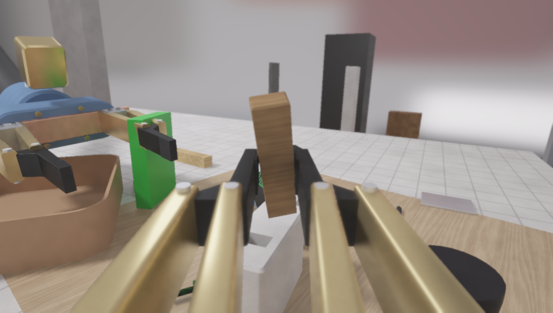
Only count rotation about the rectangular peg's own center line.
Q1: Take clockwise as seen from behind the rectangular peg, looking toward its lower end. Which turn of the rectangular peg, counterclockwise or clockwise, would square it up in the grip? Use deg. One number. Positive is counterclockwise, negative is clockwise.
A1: -10
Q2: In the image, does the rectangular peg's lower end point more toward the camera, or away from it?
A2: away
